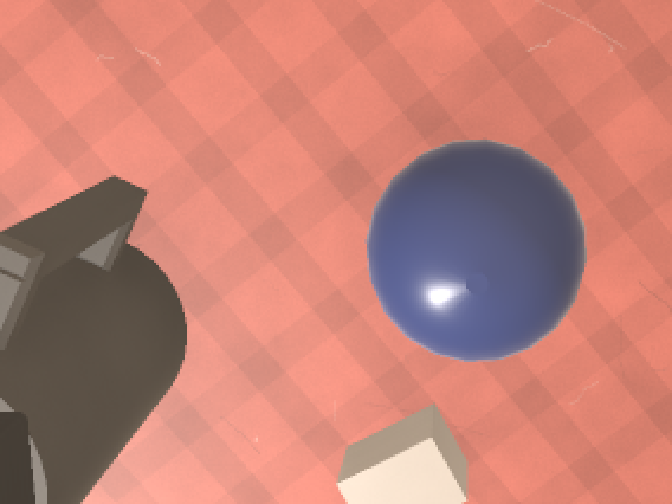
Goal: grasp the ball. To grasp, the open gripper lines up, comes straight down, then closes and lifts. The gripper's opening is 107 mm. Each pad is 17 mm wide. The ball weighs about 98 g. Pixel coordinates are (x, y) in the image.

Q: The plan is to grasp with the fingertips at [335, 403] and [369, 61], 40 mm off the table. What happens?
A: A finger catches its edge, and pushes it aside.
